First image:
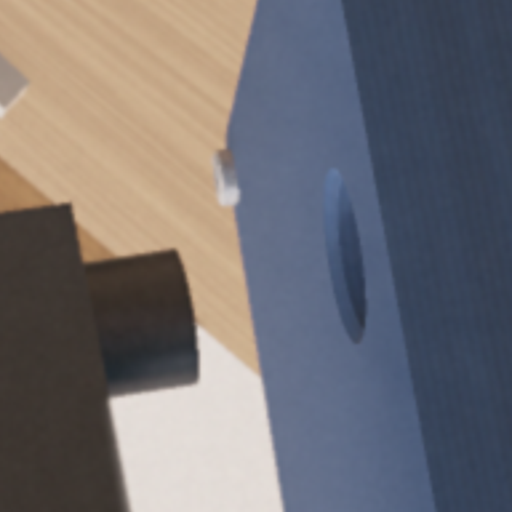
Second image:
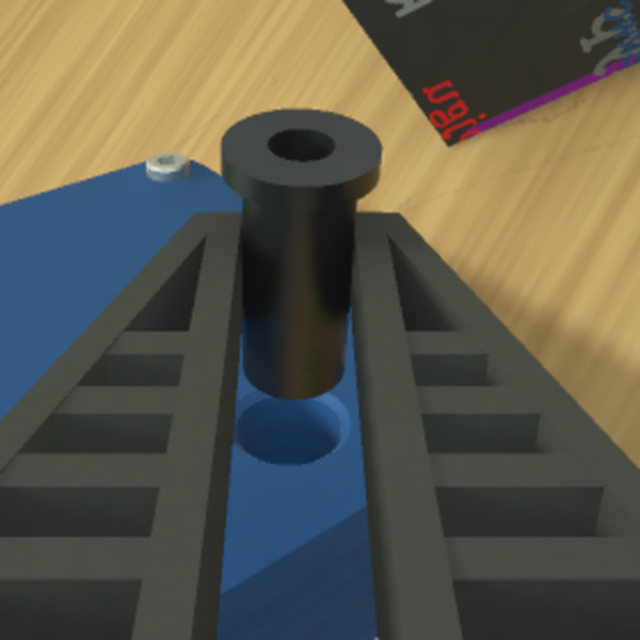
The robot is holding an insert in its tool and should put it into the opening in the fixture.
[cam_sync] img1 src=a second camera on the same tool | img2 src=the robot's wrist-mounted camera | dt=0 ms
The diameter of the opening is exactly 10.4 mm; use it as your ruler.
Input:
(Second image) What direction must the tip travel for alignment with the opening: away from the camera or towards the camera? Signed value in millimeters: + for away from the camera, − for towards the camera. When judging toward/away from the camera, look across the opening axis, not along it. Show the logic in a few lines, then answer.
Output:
The second image: tip at (293, 364), opening at (289, 422)
The first image: tip at (184, 316), opening at (343, 256)
Let g be the gap along the axis, d the offset away from the second image's camera, and s the offset to the right in the second image
s ≈ 0.4 mm
In the second image it looks 4.9 mm out along the axis: 0.76 g + 0.65 d = 4.9
In the first image it looks 10.2 mm out along the axis: 0.98 g + 0.16 d - 0.09 s = 10.2
Solving: g = 11.4 mm, d = -5.8 mm
=> +5.8
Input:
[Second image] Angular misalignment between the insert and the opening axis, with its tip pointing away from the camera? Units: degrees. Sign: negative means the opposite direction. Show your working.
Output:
If it were straight, the insert would be seen about 53° from end-on
It's seen about 48° from end-on
Its rear end leans 53 - 48 = 5° towards the camera, so its tip points away from the camera
=> +5
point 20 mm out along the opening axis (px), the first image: (48, 298)
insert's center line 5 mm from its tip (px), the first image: (106, 328)
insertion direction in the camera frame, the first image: [0.99, -0.14, -0.07]
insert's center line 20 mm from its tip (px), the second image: (300, 160)
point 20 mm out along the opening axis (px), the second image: (288, 242)
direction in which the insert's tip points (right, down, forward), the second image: [-0.03, 0.83, 0.55]
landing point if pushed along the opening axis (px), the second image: (293, 464)
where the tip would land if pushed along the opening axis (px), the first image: (365, 291)
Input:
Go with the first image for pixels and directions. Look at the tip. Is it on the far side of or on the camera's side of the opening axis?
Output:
camera's side
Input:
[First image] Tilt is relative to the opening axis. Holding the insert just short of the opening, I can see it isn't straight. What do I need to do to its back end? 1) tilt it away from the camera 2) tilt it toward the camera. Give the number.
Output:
1
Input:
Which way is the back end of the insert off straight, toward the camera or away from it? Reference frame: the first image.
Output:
Toward the camera, by 5°.
